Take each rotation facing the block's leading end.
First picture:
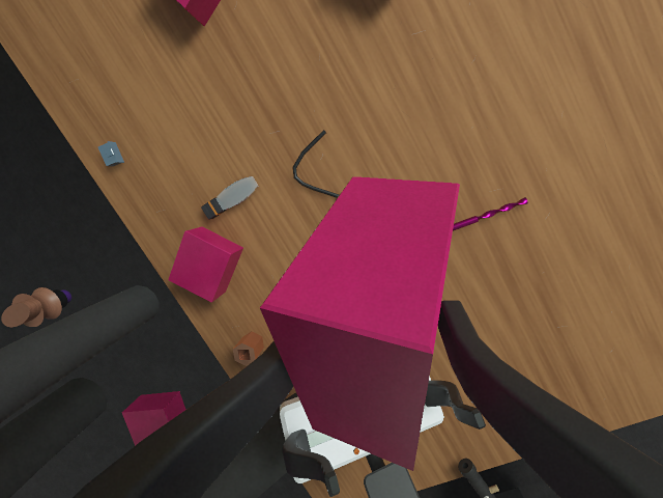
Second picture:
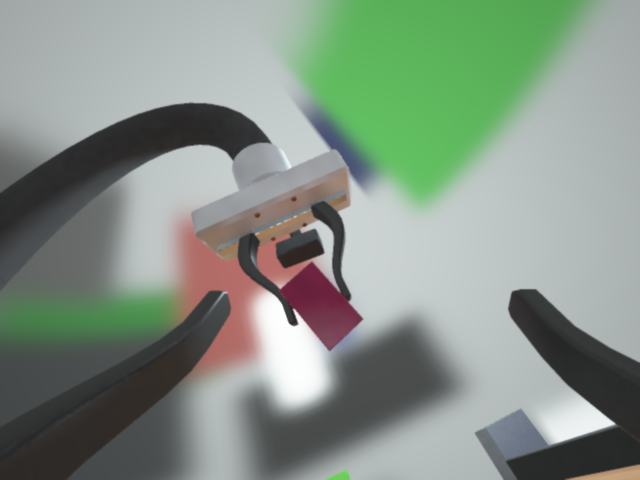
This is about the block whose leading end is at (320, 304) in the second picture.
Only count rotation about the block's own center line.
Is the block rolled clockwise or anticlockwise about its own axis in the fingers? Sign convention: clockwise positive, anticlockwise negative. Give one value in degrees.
-17
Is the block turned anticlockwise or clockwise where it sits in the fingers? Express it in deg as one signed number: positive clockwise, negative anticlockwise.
-17
